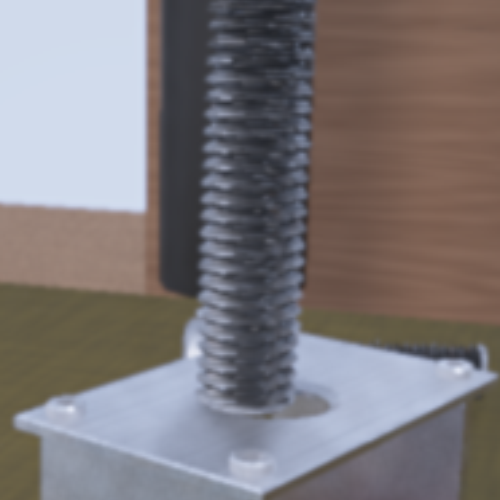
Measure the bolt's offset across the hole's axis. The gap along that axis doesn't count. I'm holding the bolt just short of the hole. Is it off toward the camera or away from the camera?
It's off toward the camera.
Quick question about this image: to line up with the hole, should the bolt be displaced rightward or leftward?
It should be displaced rightward.
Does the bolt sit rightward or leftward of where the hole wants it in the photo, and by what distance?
Leftward, 4.6 mm
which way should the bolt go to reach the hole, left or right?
right
